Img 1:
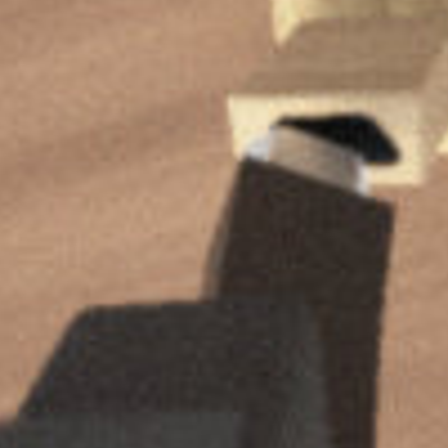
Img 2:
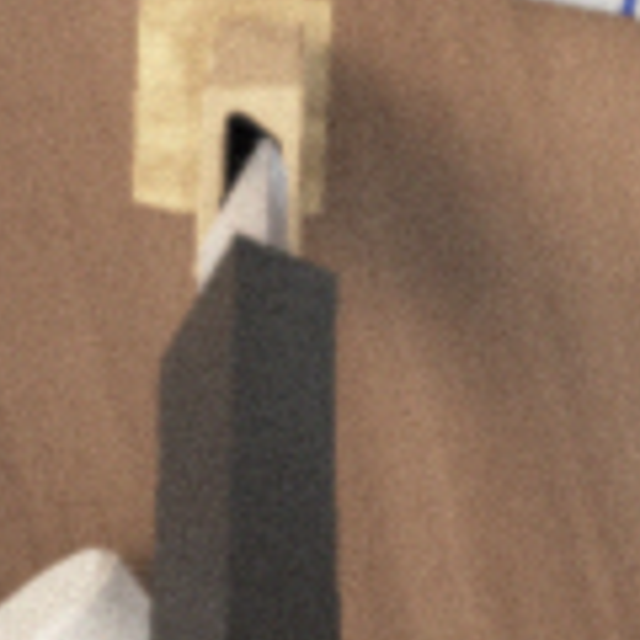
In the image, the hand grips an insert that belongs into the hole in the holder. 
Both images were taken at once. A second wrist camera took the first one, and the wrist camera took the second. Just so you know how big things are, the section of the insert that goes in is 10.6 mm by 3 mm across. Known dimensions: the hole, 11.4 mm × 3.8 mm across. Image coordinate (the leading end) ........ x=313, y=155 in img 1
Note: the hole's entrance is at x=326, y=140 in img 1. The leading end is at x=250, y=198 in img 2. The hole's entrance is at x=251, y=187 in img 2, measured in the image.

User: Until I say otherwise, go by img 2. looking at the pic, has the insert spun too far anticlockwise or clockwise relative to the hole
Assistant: clockwise
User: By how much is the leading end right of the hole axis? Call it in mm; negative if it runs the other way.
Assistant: 0.0
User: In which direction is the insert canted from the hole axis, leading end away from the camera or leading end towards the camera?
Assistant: Towards
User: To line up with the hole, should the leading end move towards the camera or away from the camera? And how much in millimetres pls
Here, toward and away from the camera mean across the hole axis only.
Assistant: 0.3 mm away
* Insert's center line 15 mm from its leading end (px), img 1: x=303, y=221
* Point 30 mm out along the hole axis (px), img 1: x=221, y=293
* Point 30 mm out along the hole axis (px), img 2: x=242, y=337
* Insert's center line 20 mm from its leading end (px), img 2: x=247, y=347
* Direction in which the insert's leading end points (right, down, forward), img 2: [-0.12, -0.33, 0.94]
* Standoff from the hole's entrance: 3.5 mm
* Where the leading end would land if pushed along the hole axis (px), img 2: x=251, y=184
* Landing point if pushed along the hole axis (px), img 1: x=323, y=140
